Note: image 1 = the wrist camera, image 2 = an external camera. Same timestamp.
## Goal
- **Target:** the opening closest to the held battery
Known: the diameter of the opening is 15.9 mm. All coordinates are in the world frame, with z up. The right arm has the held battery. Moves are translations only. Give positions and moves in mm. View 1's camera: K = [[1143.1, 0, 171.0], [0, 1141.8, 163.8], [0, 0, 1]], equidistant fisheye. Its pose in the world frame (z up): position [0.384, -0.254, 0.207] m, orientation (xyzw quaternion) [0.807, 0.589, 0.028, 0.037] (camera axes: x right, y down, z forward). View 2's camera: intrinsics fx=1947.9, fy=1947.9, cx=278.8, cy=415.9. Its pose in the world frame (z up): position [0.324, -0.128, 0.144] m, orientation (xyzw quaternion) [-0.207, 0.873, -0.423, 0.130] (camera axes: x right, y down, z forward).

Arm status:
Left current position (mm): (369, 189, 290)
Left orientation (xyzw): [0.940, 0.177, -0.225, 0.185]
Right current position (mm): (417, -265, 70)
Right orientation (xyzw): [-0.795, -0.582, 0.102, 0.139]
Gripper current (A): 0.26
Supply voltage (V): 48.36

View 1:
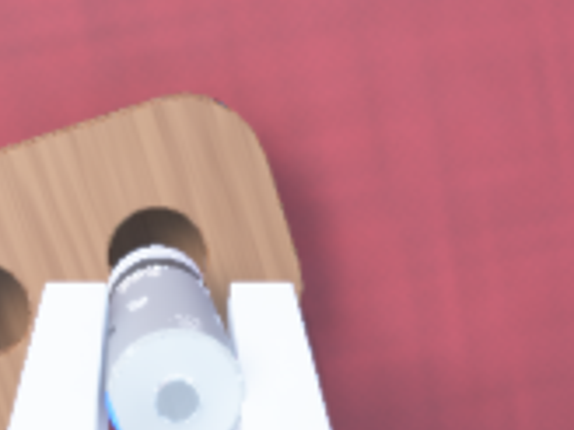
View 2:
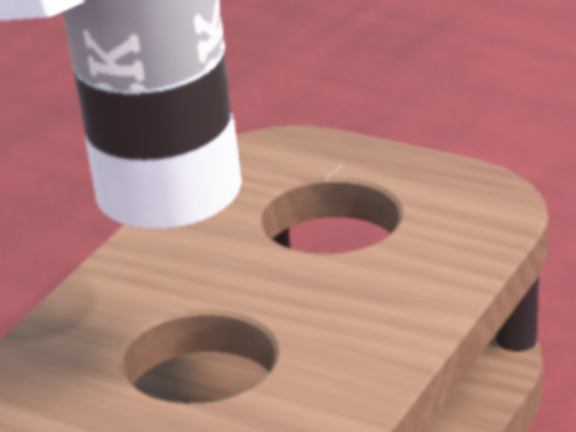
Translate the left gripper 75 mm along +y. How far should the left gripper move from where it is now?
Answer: (0, 75, 0)
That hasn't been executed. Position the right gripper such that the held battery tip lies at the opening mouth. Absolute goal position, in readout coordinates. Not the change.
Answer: (415, -264, 51)
